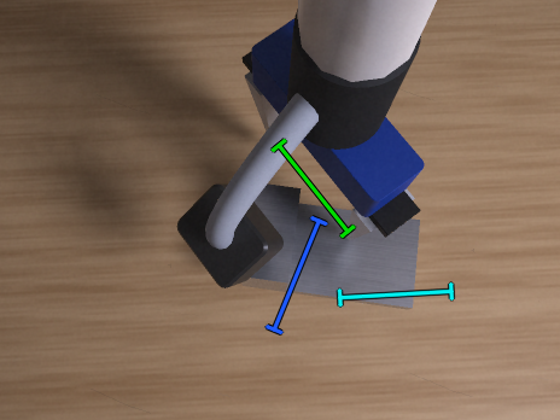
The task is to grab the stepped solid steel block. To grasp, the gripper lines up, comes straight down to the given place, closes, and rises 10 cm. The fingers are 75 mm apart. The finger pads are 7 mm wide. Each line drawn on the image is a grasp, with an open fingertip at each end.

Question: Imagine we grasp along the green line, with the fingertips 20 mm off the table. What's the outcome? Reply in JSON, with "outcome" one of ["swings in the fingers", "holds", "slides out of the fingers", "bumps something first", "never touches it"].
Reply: {"outcome": "never touches it"}
